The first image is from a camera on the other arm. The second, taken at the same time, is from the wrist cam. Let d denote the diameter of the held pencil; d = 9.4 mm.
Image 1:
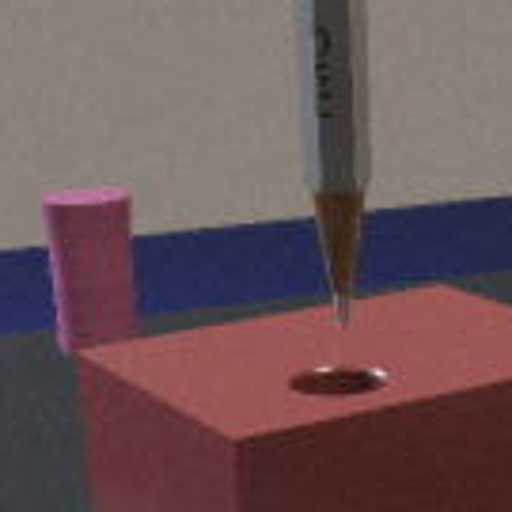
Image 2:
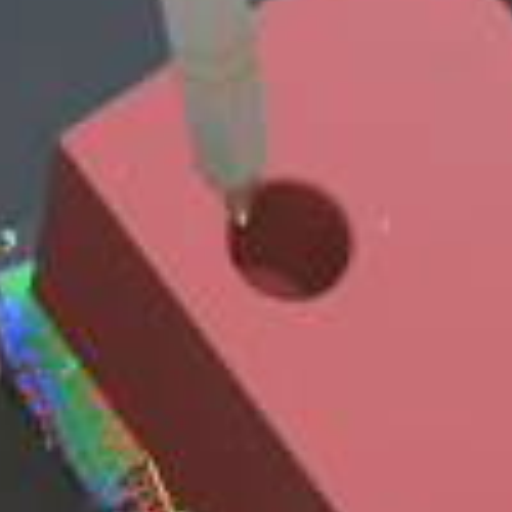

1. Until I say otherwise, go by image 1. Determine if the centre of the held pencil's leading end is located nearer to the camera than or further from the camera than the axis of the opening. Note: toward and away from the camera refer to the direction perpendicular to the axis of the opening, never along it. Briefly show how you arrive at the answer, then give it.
Image 1: bottom at (343, 326), opening at (338, 380)
Image 2: bottom at (241, 220), opening at (289, 239)
Let g be the gap along the axis, d the offset away from image 1's camera, and s the offset to the right in image 1
s ≈ 1.1 mm
In image 1 it looks 7.9 mm out along the axis: 0.96 g + 0.29 d = 7.9
In image 2 it looks -6.0 mm across the axis (right is positive): 0.88 d + 0.47 s = -6.0
Solving: g = 10.5 mm, d = -7.4 mm
Answer: nearer
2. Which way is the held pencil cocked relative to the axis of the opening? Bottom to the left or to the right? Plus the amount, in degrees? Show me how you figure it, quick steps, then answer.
Bottom at (343, 326)
30 mm back along its center line: (335, 123)
If it were straight, that would be at (336, 114)
The difference has a component of 1.9 px to the left
At about 7.29 px/mm, that's 1.9 / 7.29 = 0.3 mm
Its tail end leans asin(0.3 / 30) = 1° that way, so its bottom points to the right
Answer: 1° right
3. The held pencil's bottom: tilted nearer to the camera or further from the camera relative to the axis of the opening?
further
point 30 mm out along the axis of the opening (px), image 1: (331, 181)
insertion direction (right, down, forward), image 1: [0.03, 0.91, 0.41]
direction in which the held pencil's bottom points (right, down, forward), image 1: [0.04, 0.82, 0.57]
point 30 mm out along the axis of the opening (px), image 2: (328, 140)
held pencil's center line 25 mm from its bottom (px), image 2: (227, 136)
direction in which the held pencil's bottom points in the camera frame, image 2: [0.06, 0.55, 0.83]
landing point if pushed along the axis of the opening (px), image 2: (229, 252)
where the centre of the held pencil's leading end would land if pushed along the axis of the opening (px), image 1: (346, 394)
